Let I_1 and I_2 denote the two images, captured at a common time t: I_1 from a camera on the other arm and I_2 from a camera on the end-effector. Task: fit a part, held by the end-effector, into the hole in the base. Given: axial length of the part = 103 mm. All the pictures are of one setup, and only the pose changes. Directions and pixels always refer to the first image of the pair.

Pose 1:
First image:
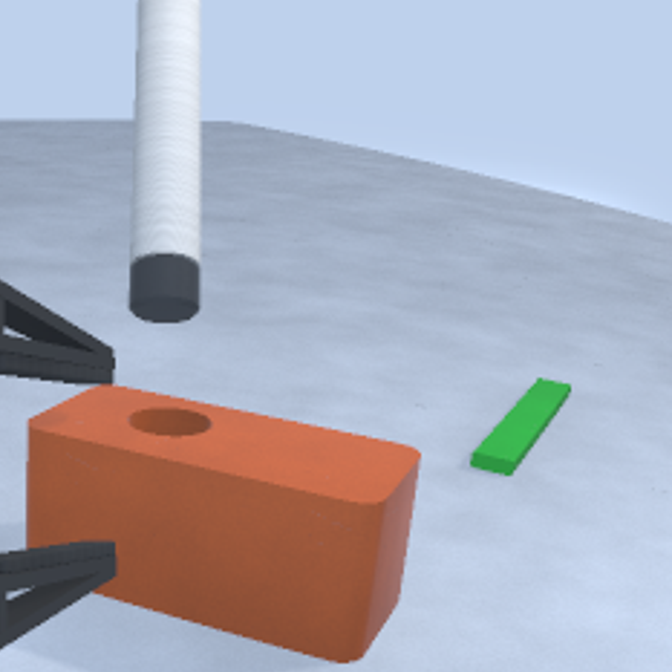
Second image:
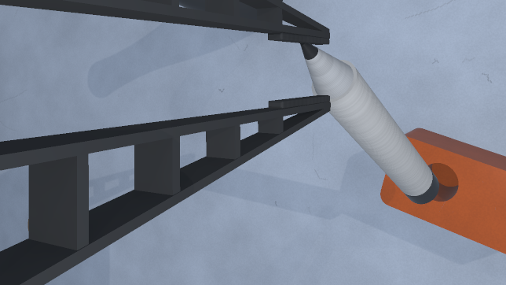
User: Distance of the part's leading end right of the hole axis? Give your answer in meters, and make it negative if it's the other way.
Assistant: -0.0023

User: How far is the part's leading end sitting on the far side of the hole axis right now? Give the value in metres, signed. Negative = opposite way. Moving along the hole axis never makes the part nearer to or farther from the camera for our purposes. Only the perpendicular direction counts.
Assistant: 0.0027

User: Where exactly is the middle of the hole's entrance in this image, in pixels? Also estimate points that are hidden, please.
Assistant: (169, 421)

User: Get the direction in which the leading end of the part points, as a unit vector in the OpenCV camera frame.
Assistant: [-0.03, 0.97, -0.22]

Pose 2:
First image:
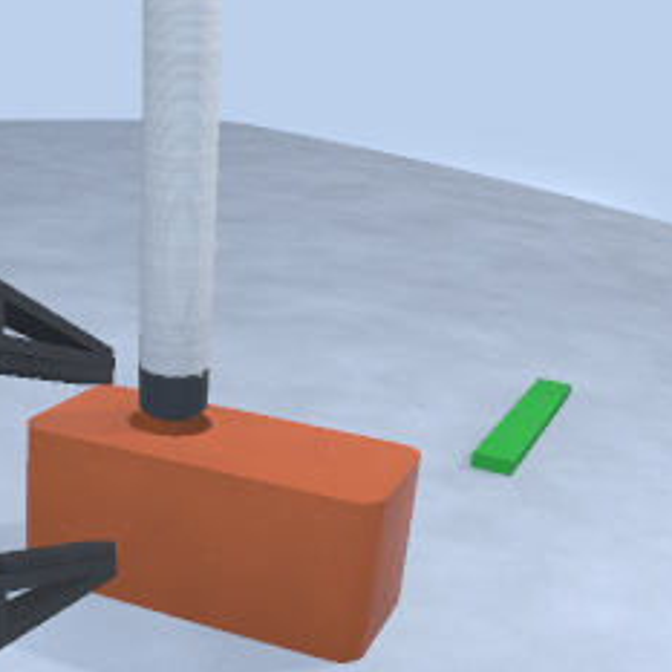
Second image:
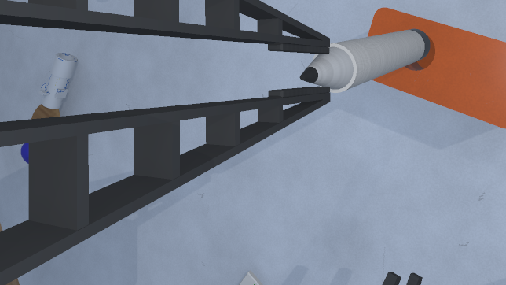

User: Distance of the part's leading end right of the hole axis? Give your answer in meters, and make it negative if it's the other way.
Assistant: 0.0004

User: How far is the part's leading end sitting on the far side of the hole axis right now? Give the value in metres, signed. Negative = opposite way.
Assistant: 0.0028

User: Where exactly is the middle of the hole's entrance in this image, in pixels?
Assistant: (169, 421)

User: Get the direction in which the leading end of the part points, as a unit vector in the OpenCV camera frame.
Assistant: [0.00, 0.88, 0.47]
